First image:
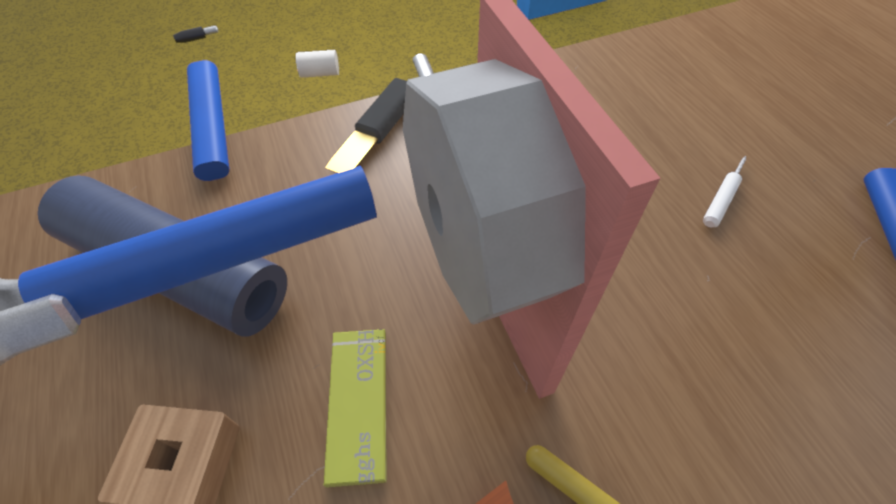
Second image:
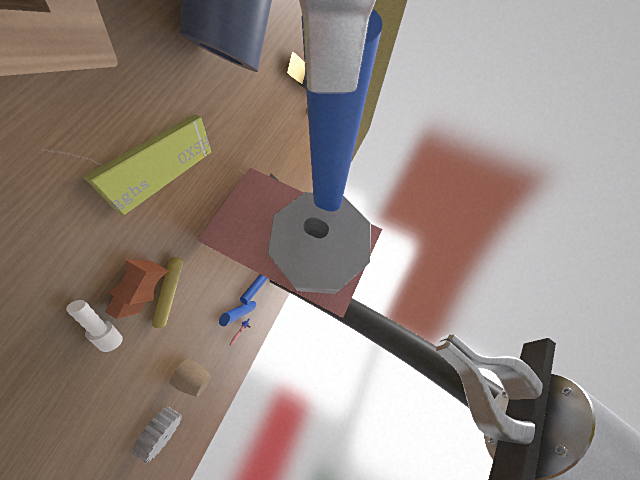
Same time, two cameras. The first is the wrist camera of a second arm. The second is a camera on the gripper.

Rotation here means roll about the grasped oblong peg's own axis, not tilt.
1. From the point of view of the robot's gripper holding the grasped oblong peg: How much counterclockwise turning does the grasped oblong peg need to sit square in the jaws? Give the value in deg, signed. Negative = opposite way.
21
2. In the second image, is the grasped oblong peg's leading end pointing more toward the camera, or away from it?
Away
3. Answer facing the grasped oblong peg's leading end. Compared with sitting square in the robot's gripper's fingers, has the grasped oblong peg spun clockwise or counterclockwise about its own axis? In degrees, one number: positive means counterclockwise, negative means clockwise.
21
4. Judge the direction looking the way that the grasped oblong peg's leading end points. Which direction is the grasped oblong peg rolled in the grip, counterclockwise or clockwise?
Clockwise
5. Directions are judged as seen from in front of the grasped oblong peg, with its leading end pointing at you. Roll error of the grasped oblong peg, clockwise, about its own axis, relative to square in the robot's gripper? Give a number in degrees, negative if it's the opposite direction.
-21
